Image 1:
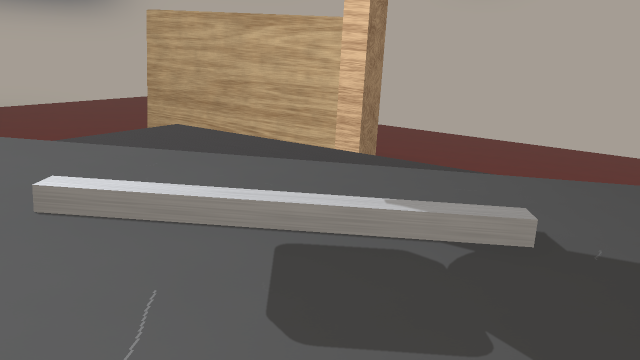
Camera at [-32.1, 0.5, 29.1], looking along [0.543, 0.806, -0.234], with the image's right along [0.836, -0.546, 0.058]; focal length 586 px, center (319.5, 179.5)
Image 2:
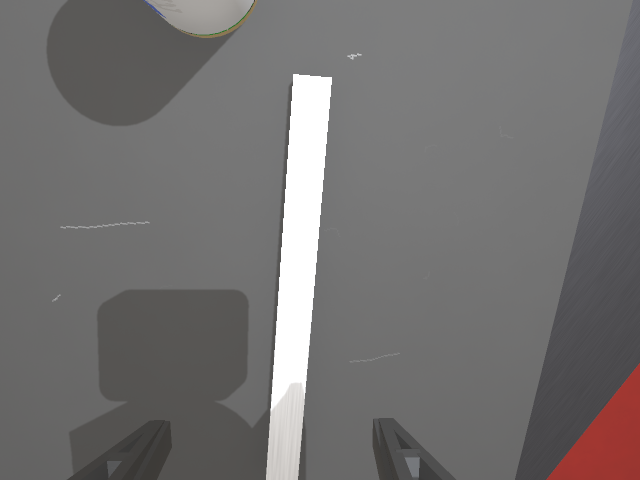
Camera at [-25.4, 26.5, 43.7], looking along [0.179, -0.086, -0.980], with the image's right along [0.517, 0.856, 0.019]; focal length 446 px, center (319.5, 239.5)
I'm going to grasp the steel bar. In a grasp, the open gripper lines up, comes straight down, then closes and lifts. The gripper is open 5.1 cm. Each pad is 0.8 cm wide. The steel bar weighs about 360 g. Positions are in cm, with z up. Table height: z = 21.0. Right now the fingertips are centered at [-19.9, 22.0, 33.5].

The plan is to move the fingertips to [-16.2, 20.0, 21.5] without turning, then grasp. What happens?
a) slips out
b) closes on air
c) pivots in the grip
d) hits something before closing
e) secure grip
e
